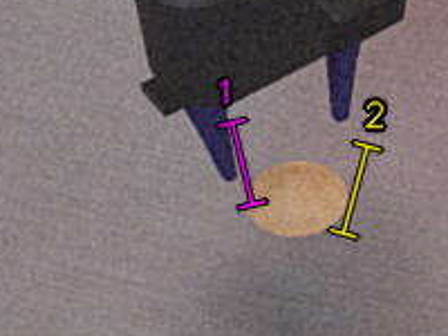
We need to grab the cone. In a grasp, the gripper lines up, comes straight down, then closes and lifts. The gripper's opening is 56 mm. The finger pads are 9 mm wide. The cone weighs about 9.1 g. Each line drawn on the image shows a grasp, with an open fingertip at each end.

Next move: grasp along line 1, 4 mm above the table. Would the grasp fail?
Yes.
